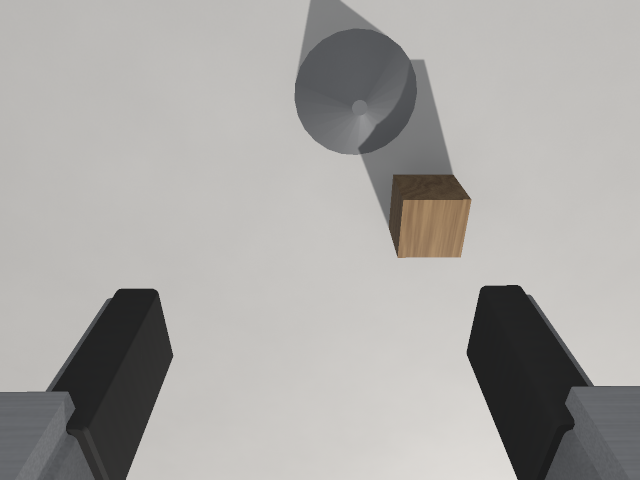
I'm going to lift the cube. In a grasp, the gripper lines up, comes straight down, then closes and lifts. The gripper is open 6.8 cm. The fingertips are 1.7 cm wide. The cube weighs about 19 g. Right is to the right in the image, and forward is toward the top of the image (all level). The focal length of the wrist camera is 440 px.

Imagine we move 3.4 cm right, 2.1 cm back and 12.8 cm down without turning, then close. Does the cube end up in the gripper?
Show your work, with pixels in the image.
Open fingertips: [318, 184] and [454, 183]
Their height above the table: 1.5 cm
Way in: a finger hits the cube at [463, 215].
Answer: No
